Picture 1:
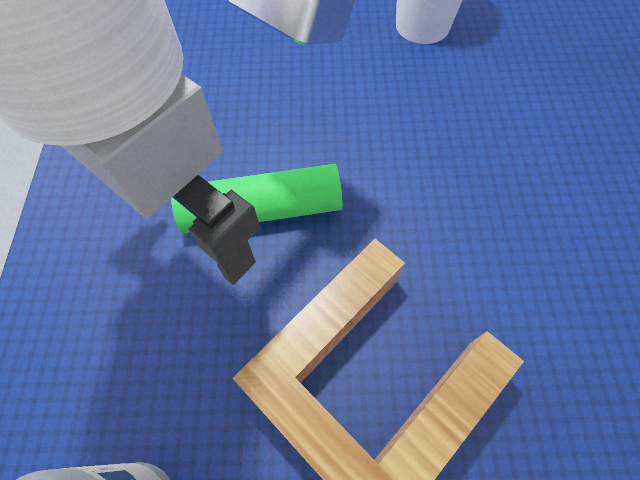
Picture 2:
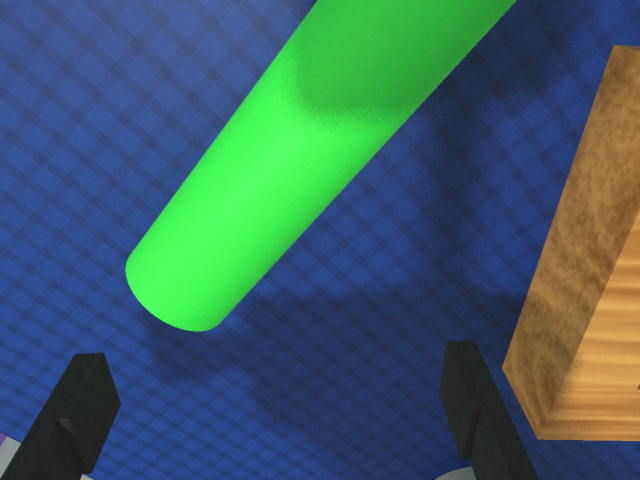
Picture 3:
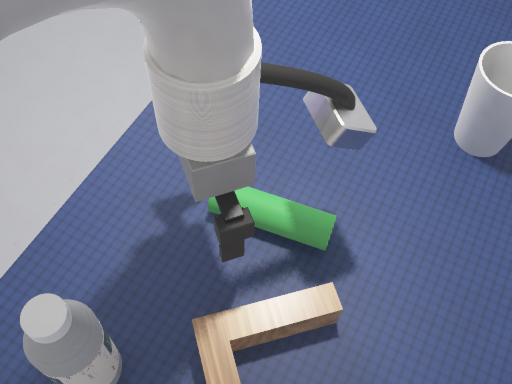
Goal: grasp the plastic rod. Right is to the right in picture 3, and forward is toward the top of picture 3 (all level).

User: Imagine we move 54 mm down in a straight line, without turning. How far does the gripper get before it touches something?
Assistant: About 47 mm
